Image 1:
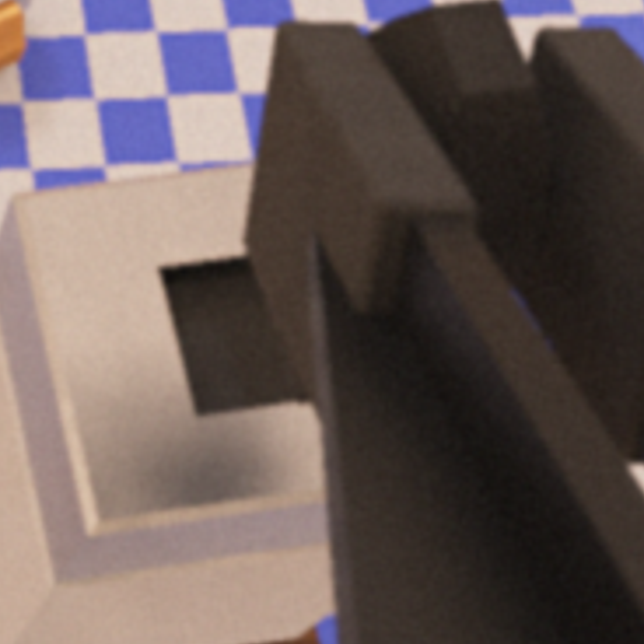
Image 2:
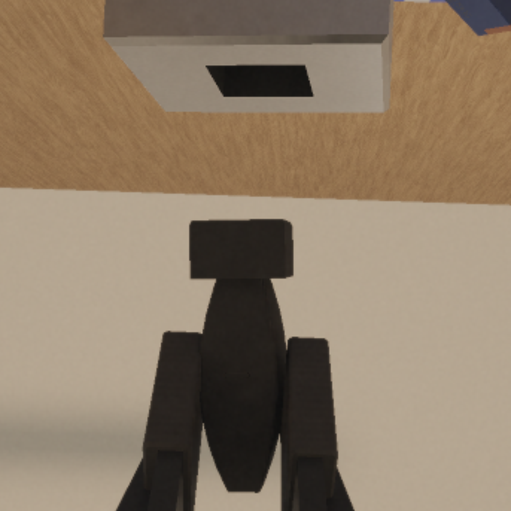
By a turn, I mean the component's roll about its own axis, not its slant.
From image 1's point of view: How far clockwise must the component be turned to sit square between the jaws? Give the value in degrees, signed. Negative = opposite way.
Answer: 8
